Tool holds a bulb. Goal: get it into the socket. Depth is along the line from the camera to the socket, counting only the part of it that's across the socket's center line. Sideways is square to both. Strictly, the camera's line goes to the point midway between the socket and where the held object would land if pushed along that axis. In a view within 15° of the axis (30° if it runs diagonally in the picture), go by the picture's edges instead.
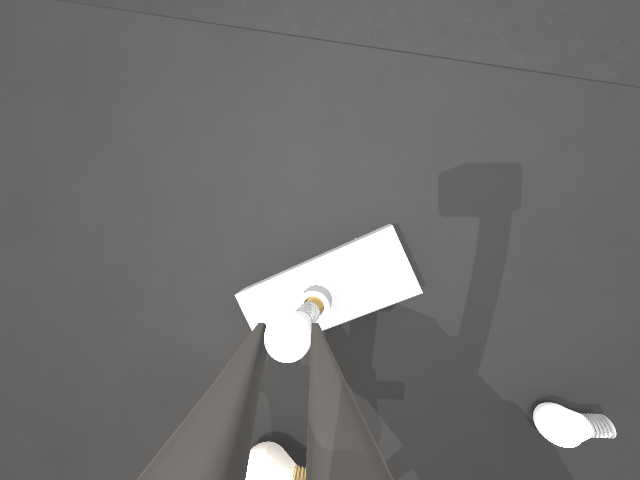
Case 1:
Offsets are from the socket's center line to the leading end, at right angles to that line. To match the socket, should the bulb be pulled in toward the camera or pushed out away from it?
Pushed out
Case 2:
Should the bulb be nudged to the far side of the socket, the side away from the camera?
Yes
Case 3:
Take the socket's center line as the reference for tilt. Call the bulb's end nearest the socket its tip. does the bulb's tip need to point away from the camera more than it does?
yes
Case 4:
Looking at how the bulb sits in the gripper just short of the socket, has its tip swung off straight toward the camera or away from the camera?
Its tip has swung 10° toward the camera.
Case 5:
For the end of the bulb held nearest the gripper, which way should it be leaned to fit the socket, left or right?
right
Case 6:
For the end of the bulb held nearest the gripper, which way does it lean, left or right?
left
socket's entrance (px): (313, 306)
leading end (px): (310, 310)
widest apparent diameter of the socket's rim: 21 px
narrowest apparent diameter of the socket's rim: 20 px
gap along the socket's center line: 9.2 mm
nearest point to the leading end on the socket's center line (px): (310, 312)
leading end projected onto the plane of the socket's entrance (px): (313, 304)
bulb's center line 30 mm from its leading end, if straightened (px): (297, 338)
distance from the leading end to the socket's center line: 1.2 mm
